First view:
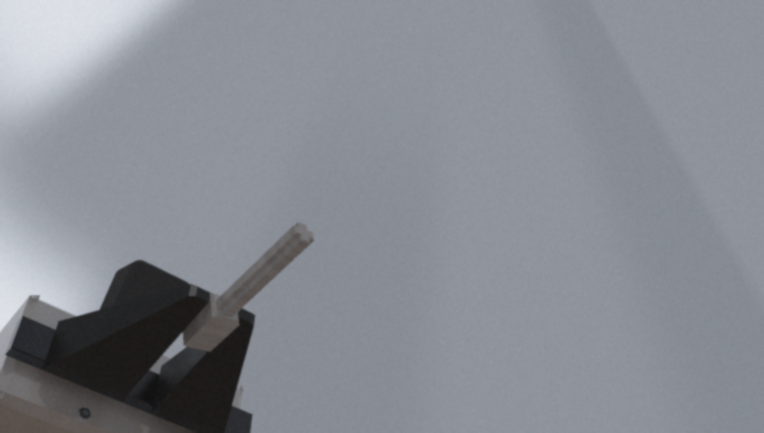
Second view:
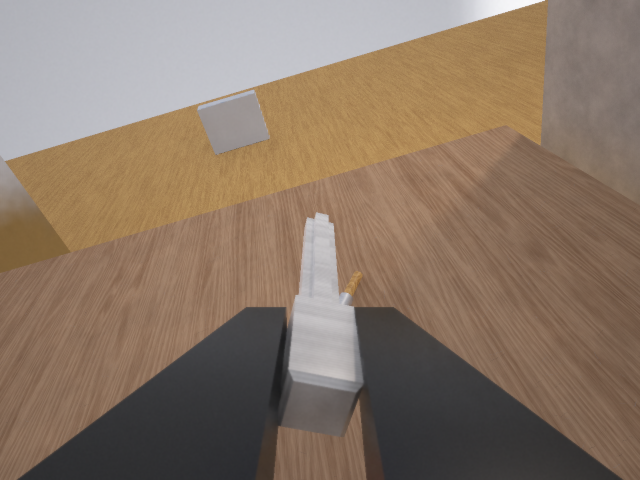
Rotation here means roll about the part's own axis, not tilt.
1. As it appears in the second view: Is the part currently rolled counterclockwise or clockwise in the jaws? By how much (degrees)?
14 deg clockwise
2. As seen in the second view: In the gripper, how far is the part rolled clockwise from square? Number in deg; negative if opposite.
14
